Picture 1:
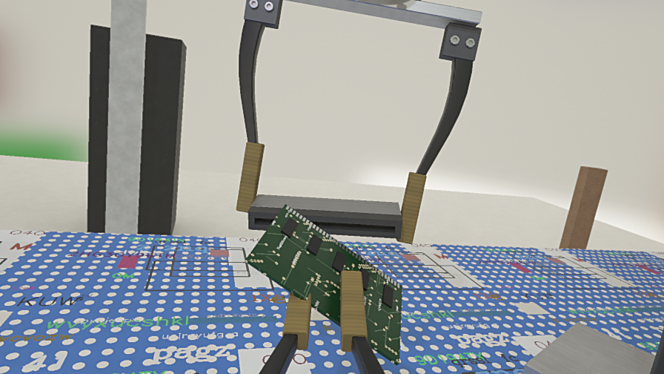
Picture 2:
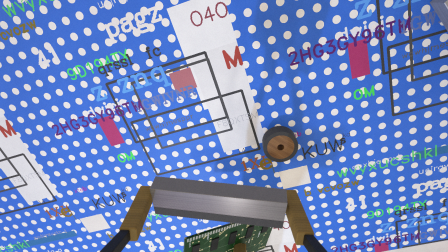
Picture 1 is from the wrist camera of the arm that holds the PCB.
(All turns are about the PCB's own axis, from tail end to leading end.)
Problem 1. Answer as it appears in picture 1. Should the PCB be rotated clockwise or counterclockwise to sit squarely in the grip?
counterclockwise

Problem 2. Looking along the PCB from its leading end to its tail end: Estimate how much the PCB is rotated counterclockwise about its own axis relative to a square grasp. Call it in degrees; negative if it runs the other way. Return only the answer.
+32
